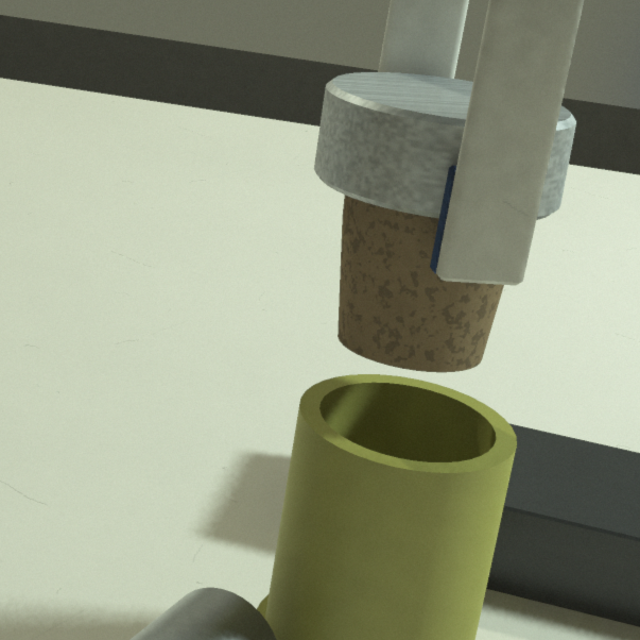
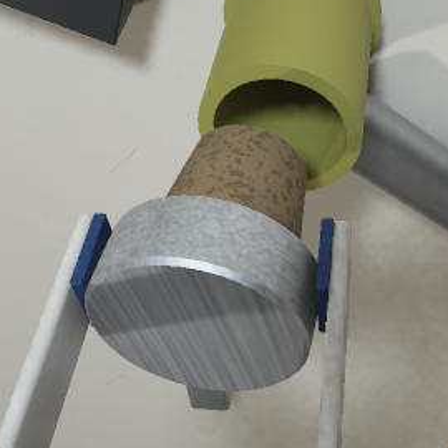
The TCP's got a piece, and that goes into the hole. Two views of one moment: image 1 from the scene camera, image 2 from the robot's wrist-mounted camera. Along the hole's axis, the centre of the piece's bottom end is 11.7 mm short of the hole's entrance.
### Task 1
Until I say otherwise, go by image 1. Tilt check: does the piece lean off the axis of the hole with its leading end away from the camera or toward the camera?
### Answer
Toward

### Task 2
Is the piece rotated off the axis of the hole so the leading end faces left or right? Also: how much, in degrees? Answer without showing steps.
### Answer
Right, 1.0°

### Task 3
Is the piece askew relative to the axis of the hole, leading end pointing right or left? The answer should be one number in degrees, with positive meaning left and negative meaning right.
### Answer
-1.0

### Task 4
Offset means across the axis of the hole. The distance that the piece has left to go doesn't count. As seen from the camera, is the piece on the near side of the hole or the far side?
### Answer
far
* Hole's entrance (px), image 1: [407, 420]
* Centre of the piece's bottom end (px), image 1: [409, 346]
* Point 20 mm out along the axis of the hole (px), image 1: [427, 313]
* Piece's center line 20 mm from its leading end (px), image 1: [427, 235]
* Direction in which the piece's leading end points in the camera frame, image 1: [-0.11, 0.96, 0.27]
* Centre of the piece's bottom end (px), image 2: [250, 169]
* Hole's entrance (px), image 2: [280, 134]
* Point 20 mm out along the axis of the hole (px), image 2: [268, 196]
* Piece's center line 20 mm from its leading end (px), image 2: [228, 237]
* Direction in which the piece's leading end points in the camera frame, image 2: [0.12, -0.76, 0.63]
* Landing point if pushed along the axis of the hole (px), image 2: [258, 134]
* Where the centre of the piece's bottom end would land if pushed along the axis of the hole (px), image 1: [398, 407]
